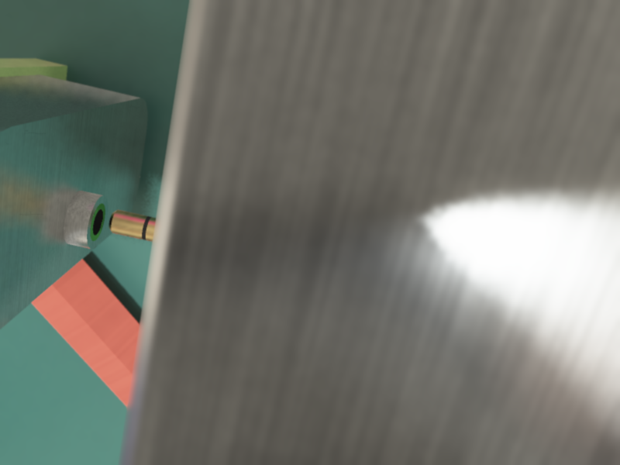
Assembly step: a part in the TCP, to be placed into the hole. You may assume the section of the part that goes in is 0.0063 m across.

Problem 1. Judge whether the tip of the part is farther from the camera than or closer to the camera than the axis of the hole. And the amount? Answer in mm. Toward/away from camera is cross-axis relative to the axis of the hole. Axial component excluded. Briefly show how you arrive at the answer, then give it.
Tip at [111, 220], hole at [97, 222]
Gap along the axis ≈ 2.6 mm
Pushed straight in, it lands at [102, 218]
Its miss has a component of 3.2 px farther from the camera
Scale that way ≈ 1.19 px/mm
Offset = 3.2 / 1.19 = 2.7 mm
Answer: 2.7 mm farther
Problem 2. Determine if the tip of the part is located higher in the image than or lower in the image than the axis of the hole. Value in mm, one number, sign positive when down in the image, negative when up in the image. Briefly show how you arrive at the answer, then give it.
Tip at [111, 220], hole at [97, 222]
Gap along the axis ≈ 2.6 mm
Pushed straight in, it lands at [102, 218]
Its miss has a component of 4.7 px up in the image
Scale that way ≈ 3.82 px/mm
Offset = 4.7 / 3.82 = 1.2 mm
Answer: -1.2
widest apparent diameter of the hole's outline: 27 px
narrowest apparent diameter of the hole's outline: 8 px
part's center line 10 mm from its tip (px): [149, 228]
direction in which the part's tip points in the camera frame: [-0.97, -0.22, -0.06]
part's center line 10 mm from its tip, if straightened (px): [149, 228]
